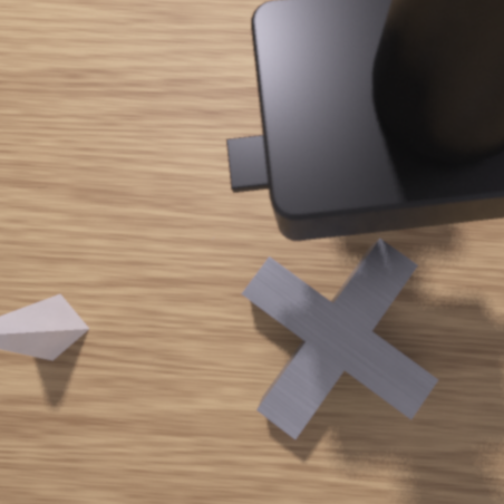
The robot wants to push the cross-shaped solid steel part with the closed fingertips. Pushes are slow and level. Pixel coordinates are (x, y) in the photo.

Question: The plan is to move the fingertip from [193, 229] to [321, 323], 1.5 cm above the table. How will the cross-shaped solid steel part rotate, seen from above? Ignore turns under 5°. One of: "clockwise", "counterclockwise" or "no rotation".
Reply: no rotation
